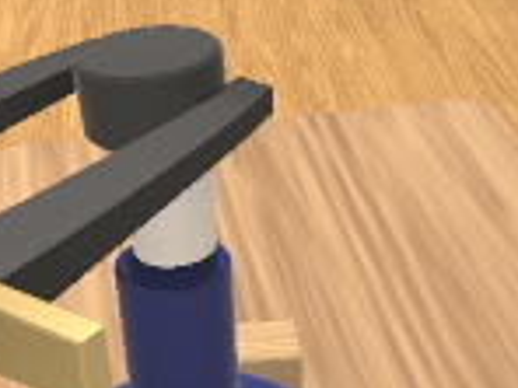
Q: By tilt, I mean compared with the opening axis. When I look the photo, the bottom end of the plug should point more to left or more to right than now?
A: left

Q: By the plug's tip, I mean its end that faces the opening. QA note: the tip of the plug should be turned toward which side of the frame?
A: Left
